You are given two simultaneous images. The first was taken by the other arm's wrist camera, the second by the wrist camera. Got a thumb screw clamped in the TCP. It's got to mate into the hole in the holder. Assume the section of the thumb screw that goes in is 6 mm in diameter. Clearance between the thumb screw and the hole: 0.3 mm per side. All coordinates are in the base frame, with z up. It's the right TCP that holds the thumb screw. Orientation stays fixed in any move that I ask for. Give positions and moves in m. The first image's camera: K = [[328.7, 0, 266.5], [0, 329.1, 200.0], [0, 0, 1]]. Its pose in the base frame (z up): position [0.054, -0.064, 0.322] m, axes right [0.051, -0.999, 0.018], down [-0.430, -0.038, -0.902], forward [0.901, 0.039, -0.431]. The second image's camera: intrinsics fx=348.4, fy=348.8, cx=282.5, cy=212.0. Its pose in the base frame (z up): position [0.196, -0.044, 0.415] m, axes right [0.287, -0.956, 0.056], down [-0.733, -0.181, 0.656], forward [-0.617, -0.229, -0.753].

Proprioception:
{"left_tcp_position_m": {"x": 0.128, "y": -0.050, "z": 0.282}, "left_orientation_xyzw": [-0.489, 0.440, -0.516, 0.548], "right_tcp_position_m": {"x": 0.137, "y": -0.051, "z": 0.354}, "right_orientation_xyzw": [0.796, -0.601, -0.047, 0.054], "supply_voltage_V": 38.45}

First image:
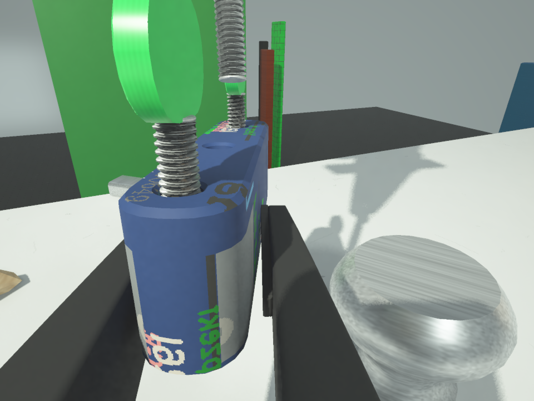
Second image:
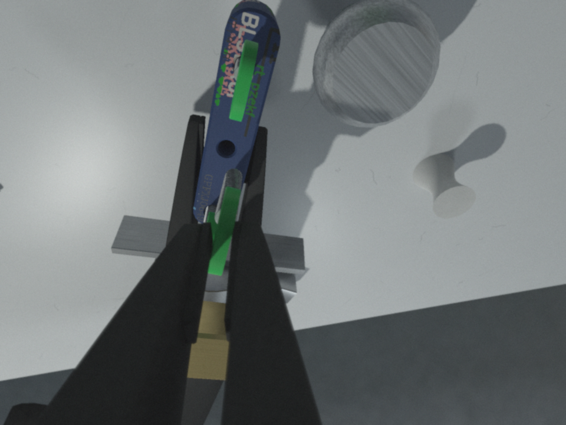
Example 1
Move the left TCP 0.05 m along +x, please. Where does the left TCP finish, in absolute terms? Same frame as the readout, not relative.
{"x": 0.178, "y": -0.050, "z": 0.282}

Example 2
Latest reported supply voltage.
38.45 V
